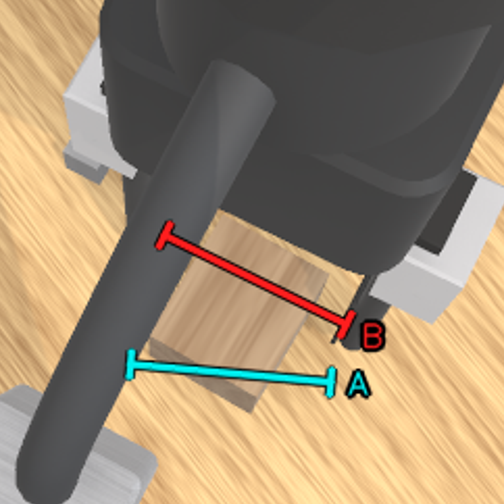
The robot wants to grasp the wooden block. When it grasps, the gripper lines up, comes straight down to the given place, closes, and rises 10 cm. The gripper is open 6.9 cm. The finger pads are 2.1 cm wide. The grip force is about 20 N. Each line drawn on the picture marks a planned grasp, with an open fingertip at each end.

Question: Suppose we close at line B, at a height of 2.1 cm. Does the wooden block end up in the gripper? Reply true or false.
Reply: true
